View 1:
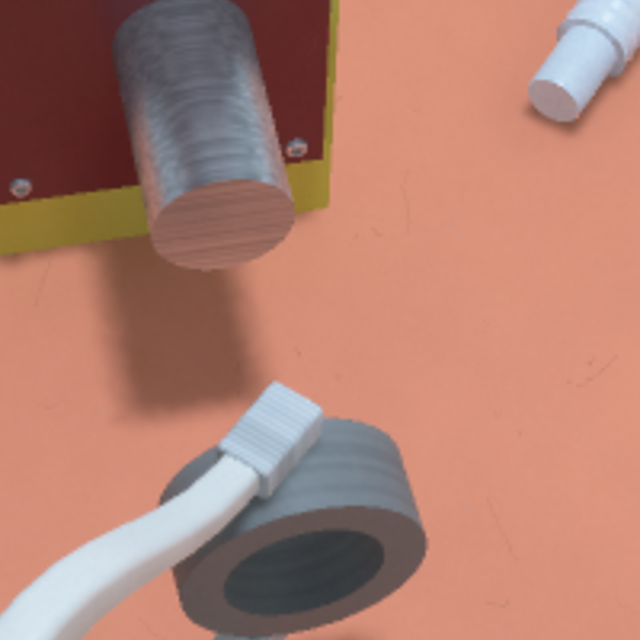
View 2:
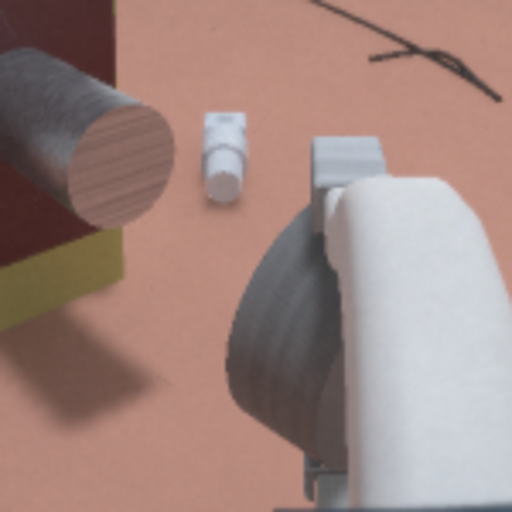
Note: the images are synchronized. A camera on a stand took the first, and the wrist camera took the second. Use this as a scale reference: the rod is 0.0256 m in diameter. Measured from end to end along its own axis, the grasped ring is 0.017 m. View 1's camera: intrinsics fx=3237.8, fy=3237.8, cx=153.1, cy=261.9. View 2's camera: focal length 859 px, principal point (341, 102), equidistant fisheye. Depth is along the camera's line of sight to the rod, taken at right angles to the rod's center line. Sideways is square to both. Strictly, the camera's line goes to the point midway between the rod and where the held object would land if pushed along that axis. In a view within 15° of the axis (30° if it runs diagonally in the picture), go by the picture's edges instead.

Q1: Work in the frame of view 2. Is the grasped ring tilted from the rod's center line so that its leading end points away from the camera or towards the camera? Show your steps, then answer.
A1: If it were straight, the grasped ring would be seen about 58° from end-on
It's seen about 62° from end-on
Its back end leans 62 - 58 = 4° away from the camera, so its leading end points towards the camera
So: towards
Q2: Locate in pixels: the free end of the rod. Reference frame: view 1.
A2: (223, 225)
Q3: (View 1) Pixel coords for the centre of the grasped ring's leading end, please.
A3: (279, 485)
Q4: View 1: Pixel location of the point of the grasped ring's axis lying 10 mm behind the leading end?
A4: (293, 537)
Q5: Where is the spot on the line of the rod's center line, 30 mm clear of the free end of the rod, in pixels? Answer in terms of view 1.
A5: (255, 365)
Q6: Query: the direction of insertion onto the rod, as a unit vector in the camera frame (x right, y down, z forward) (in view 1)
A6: [-0.17, -0.79, 0.58]
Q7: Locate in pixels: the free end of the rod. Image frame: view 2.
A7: (123, 167)
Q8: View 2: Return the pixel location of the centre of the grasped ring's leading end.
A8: (318, 302)
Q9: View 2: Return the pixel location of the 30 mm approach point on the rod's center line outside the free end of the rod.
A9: (225, 227)
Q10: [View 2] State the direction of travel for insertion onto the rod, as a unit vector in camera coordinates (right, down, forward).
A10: [-0.75, -0.29, 0.60]
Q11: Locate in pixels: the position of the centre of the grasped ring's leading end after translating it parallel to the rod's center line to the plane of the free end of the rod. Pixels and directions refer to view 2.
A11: (123, 185)
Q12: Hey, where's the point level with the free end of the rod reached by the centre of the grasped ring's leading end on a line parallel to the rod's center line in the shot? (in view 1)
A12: (222, 238)
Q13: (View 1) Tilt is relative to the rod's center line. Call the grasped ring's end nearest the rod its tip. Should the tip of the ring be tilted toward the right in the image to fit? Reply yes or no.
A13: yes
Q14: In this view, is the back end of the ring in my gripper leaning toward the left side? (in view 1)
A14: No
